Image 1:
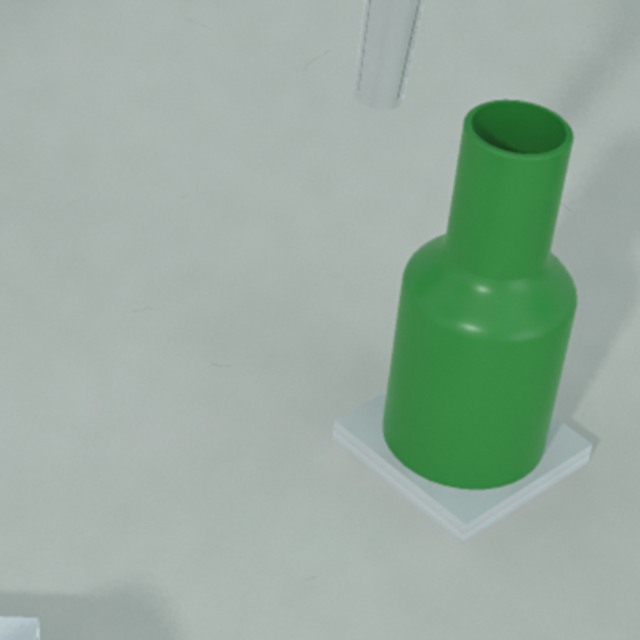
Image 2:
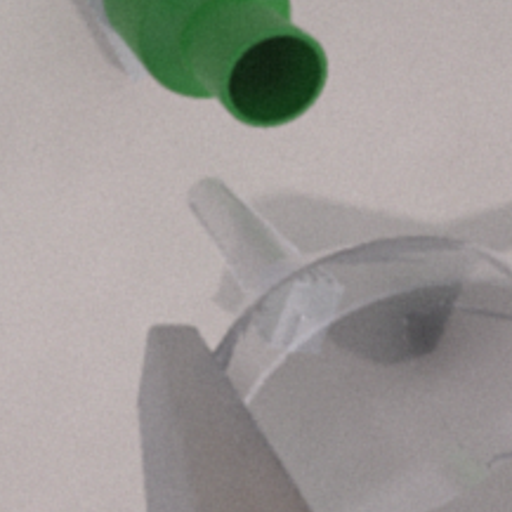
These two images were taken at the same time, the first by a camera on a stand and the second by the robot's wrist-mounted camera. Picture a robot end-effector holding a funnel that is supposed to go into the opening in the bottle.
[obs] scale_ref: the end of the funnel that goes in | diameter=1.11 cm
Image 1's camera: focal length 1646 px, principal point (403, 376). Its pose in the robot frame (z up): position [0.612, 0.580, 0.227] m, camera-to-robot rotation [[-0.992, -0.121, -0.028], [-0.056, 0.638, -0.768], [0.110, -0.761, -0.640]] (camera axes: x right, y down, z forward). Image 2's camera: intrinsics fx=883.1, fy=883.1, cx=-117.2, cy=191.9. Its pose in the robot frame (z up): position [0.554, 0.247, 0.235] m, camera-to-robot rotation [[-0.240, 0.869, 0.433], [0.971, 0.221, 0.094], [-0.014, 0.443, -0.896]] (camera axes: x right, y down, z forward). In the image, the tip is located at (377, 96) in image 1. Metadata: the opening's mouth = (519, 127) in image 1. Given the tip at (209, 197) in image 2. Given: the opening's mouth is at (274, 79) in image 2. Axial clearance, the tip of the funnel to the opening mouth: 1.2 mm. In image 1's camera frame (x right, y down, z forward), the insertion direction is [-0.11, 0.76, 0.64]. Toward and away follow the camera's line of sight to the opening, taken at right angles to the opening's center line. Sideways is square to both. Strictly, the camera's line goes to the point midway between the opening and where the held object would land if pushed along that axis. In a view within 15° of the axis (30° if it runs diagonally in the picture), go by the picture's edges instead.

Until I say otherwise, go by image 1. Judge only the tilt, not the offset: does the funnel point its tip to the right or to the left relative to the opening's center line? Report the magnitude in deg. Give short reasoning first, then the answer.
Tip at (377, 96)
10 mm back along its center line: (386, 46)
If it were straight, that would be at (383, 45)
The difference has a component of 3.0 px to the right
At about 5.81 px/mm, that's 3.0 / 5.81 = 0.5 mm
Its rear end leans asin(0.5 / 10) = 3° that way, so its tip points to the left
So: 3 degrees left
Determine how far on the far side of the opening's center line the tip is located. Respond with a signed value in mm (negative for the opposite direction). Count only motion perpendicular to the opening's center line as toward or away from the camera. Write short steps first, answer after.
Image 1: tip at (377, 96), opening at (519, 127)
Image 2: tip at (209, 197), opening at (274, 79)
Let g be the gap along the axis, d the offset away from image 1's camera, and s the offset to the right in image 1
s ≈ -25.4 mm
In image 1 it looks 1.2 mm out along the axis: 0.86 g + 0.51 d + 0.03 s = 1.2
In image 2 it looks 7.4 mm out along the axis: 0.49 g - 0.81 d - 0.32 s = 7.4
Solving: g = 1.3 mm, d = 1.7 mm
So: 1.7
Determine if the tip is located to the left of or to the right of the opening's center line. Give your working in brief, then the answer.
Tip at (377, 96), opening at (519, 127)
Gap along the axis ≈ 1.2 mm
Pushed straight in, it lands at (377, 102)
Its miss has a component of 144.1 px to the left
Scale that way ≈ 5.68 px/mm
Offset = 144.1 / 5.68 = 25.4 mm
So: left
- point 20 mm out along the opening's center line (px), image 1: (537, 25)
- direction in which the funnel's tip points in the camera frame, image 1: [-0.16, 0.75, 0.64]
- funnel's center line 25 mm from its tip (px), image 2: (259, 257)
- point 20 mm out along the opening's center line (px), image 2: (320, 119)
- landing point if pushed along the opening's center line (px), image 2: (207, 194)
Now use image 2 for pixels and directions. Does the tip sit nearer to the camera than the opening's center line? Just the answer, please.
no
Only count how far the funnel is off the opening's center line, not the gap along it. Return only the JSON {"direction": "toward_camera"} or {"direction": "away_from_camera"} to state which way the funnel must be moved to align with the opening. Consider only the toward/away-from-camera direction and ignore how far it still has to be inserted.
{"direction": "toward_camera"}
